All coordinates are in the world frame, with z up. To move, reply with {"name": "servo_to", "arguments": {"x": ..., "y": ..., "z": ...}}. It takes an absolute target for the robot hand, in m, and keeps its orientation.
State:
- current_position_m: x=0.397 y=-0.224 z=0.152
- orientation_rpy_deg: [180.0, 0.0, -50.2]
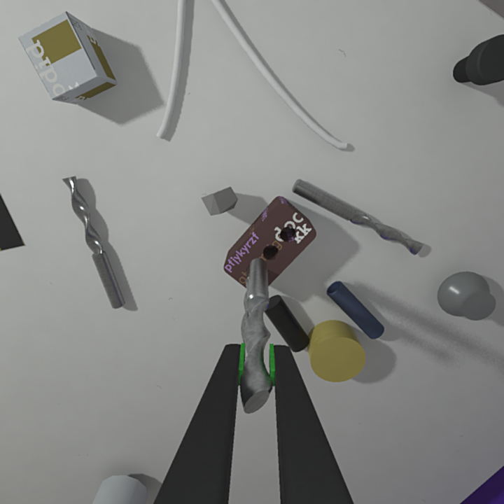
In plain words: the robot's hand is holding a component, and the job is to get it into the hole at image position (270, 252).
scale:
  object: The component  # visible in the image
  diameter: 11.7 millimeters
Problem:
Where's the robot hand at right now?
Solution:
x=0.397 y=-0.224 z=0.152
